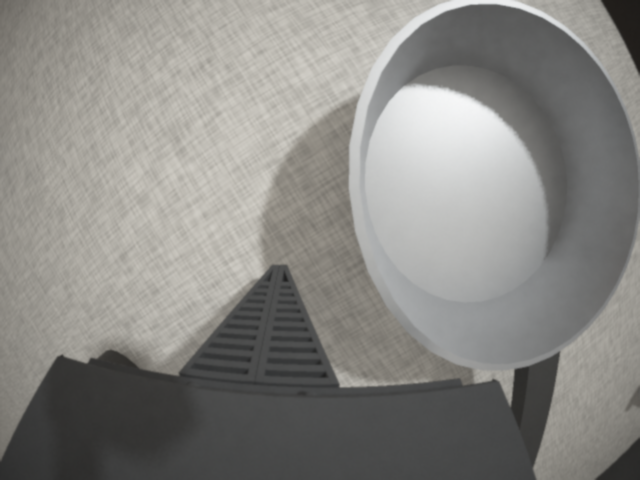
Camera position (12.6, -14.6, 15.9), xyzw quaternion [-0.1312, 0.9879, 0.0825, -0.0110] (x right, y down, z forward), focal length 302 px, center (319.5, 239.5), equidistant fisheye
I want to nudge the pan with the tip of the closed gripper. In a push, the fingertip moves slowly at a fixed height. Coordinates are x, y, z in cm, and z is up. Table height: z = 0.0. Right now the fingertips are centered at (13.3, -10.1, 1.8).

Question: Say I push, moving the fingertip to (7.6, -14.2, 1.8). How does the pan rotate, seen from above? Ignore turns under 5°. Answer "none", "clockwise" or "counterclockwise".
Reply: none
